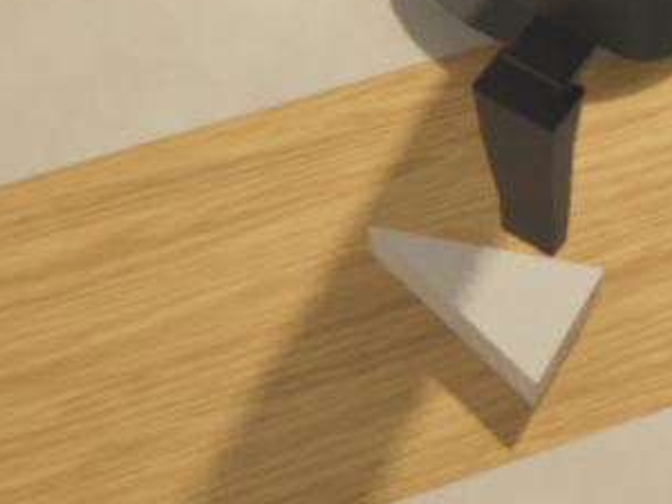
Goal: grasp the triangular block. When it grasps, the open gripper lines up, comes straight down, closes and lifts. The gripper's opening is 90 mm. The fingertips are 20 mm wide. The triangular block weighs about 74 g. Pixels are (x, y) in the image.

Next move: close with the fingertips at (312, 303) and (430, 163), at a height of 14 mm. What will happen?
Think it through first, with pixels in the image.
Way in: clear.
The fingers overlap it by 11 mm from their tips.
Width at the pads: 4 mm
Once gripped, the pads press on it about 15° from head-on.
Weight: about 74 g
Center of mass: (501, 304), 63 mm horizontally from the middle of where it's gripped
The pads can hold that.
Answer: It's held firmly, and lifts cleanly.
